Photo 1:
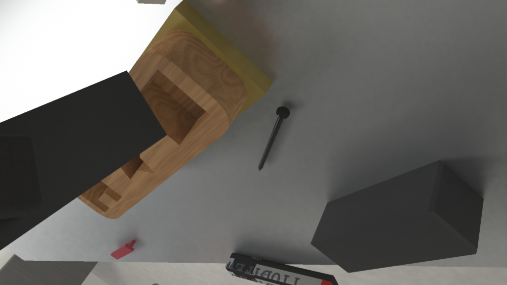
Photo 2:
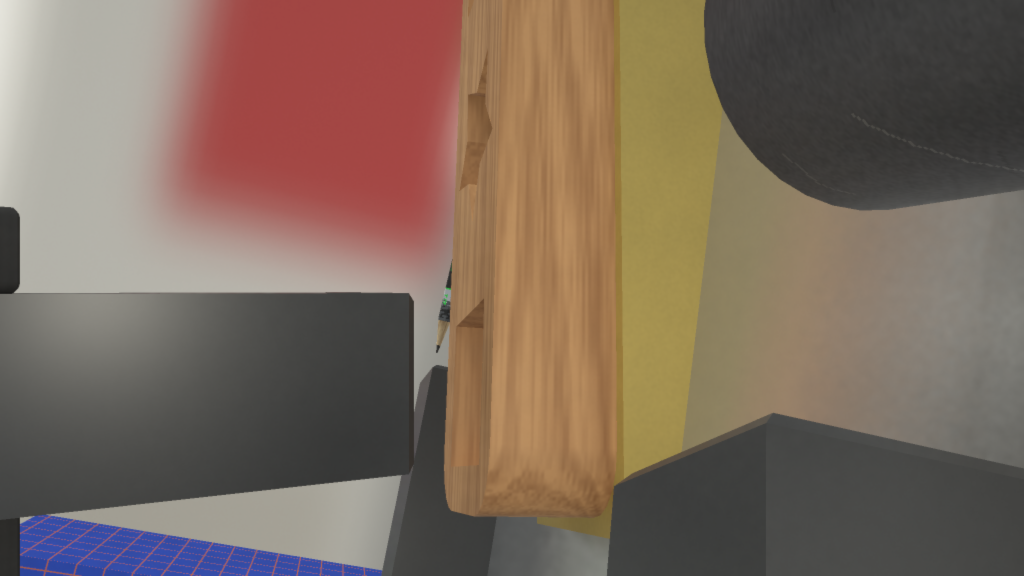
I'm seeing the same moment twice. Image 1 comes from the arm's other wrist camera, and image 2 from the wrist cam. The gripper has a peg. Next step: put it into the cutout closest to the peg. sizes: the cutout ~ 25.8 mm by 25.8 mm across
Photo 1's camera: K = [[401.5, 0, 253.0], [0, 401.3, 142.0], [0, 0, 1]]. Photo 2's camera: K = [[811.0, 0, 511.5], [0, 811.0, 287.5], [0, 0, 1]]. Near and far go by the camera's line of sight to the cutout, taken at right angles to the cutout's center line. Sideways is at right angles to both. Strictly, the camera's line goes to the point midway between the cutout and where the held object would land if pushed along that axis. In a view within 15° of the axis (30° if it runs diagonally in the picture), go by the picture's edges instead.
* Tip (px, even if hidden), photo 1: (127, 115)
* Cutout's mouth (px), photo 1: (169, 110)
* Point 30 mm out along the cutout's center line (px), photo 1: (126, 162)
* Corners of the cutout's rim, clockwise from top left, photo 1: (157, 69), (211, 116), (179, 145), (129, 104)
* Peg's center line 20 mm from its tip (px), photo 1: (85, 138)
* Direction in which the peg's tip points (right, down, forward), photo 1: [0.42, -0.42, 0.81]
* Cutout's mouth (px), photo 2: (466, 388)
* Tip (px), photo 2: (387, 374)
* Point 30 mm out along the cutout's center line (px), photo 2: (283, 379)
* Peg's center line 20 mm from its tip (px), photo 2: (253, 381)
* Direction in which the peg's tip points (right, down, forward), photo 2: [0.89, 0.00, 0.46]
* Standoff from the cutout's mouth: 14.2 mm
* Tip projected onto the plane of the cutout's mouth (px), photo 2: (478, 379)
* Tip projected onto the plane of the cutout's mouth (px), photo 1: (148, 93)
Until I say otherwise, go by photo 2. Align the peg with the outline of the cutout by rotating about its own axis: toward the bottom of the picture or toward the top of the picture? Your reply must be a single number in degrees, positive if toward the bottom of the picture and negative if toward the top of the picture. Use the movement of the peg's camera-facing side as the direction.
-12
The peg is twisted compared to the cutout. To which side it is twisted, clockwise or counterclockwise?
Clockwise
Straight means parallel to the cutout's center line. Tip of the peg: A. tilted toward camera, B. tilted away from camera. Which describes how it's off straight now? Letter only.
B
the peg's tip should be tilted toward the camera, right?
yes
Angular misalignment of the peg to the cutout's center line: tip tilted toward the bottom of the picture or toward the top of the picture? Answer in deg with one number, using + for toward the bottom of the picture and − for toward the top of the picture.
-6
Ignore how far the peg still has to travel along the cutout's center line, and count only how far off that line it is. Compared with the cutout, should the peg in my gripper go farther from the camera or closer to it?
It should go farther from the camera.
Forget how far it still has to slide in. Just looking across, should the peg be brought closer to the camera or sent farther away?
farther away
